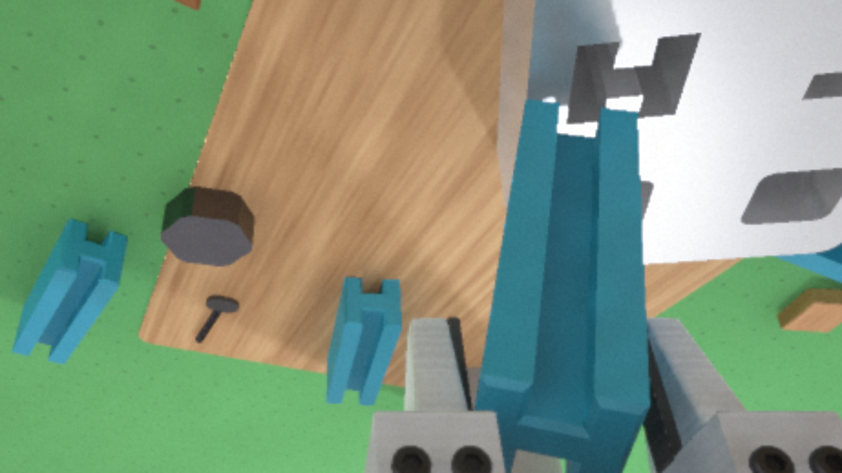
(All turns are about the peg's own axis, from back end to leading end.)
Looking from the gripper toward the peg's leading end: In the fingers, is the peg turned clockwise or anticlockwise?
Anticlockwise
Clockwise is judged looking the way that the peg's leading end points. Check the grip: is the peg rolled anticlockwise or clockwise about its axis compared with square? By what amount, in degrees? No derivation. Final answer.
2 degrees anticlockwise
